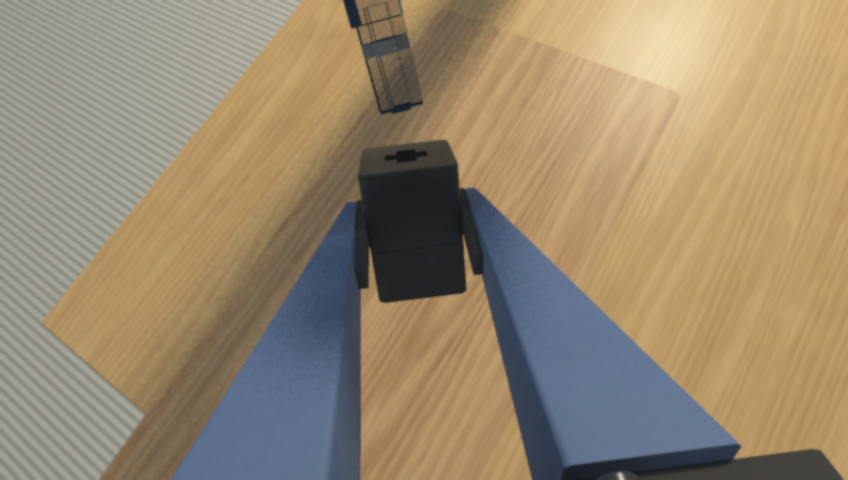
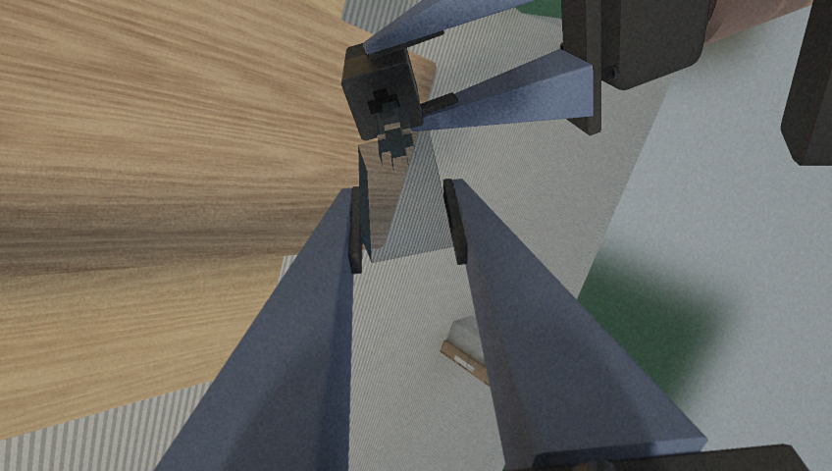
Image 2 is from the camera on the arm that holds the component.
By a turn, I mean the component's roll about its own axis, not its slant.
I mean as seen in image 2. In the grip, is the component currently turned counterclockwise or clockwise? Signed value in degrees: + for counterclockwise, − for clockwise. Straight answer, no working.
8
